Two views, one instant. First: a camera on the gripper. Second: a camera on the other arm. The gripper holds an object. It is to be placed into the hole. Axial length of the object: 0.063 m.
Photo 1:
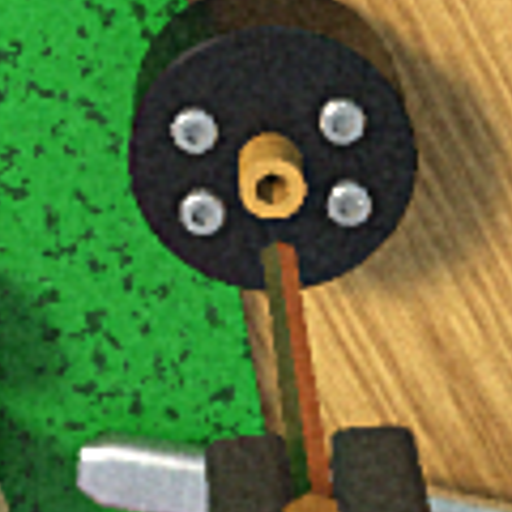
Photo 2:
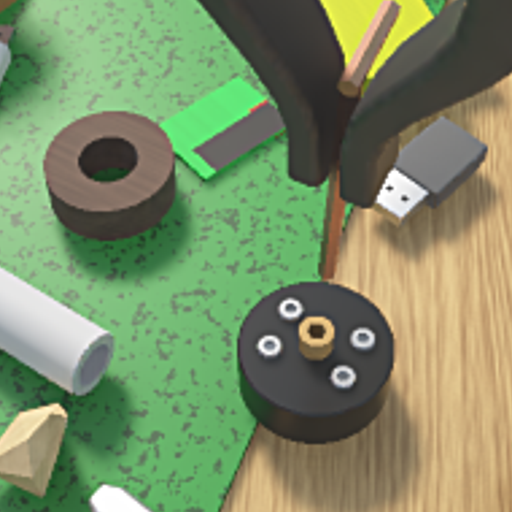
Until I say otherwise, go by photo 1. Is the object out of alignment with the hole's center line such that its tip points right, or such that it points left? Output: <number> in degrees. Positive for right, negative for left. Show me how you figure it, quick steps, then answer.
Tip at x=279, y=256
30 mm back along its center line: x=307, y=456
If it were straight, that would be at x=295, y=456
The difference has a component of 11.4 px right
At about 11.05 px/mm, that's 11.4 / 11.05 = 1.0 mm
Its tail end leans asin(1.0 / 30) = 2° that way, so its tip points left
Answer: -2

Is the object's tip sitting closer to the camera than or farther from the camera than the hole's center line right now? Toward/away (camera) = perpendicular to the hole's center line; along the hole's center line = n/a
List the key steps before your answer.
Photo 1: tip at x=279, y=256, hole at x=272, y=189
Photo 2: tip at x=326, y=273, hole at x=316, y=331
Let g be the gap along the axis, d the offset away from photo 1's camera, and s the offset to the right in photo 1
s ≈ 0.1 mm
In photo 1 it looks 7.0 mm out along the axis: 0.52 g + 0.85 d = 7.0
In photo 2 it looks 12.6 mm out along the axis: 0.54 g - 0.78 d - 0.31 s = 12.6
Solving: g = 18.7 mm, d = -3.2 mm
Answer: Closer

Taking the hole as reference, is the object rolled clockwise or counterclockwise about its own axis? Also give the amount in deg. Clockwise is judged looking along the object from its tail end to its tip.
Unclear from this view: somewhere between 24° clockwise and 8° counterclockwise. I'd look again from closer, or from another side.
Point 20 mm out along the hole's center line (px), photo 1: x=280, y=290
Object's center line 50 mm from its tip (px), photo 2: x=347, y=119
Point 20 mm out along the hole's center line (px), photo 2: x=320, y=280
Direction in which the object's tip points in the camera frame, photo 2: [-0.08, 0.49, 0.87]
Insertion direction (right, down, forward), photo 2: [-0.05, 0.50, 0.86]
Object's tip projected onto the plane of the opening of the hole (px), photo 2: x=323, y=320
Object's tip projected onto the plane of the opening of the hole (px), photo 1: x=271, y=164
